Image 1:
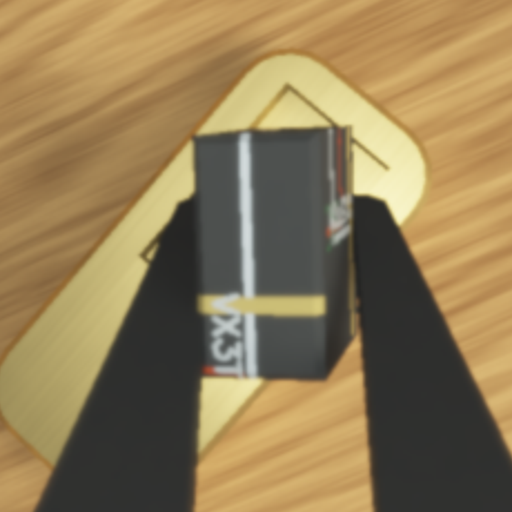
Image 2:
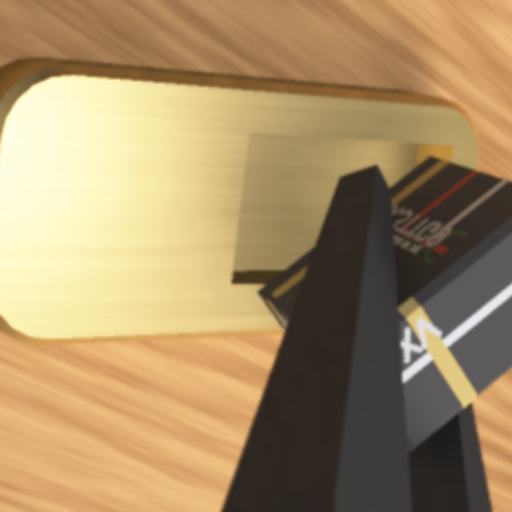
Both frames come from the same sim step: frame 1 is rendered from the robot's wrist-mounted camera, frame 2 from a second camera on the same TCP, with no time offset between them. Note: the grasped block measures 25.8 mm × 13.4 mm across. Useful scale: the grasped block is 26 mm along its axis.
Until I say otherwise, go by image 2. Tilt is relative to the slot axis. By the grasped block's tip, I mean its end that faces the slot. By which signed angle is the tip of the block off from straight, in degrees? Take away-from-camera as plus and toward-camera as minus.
+12°
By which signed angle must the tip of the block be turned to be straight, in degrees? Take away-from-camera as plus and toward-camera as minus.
-12°
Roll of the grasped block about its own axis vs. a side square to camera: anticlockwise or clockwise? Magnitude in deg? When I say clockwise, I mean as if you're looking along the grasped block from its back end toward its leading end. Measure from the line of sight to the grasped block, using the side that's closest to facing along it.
clockwise, 25 degrees
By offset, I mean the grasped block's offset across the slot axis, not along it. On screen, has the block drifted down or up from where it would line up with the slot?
Down
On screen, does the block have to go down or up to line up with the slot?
Up
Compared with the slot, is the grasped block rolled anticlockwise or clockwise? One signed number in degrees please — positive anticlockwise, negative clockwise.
+41
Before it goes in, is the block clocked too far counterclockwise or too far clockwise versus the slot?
counterclockwise
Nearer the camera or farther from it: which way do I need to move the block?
Nearer the camera.
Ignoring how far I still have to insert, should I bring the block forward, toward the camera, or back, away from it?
I should bring it forward.
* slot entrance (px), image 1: [262, 212]
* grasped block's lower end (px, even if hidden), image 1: [302, 230]
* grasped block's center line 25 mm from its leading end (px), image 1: [258, 258]
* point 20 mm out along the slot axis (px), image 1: [250, 202]
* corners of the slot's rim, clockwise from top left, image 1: [287, 81], [391, 167], [237, 343], [137, 255]
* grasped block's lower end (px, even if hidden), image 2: [370, 265]
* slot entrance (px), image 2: [347, 212]
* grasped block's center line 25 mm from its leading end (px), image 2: [474, 323]
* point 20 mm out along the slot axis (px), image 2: [457, 251]
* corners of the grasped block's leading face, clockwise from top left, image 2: [264, 290], [424, 164], [470, 241], [316, 364]
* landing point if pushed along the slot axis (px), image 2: [351, 257]
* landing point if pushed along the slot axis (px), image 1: [303, 231]
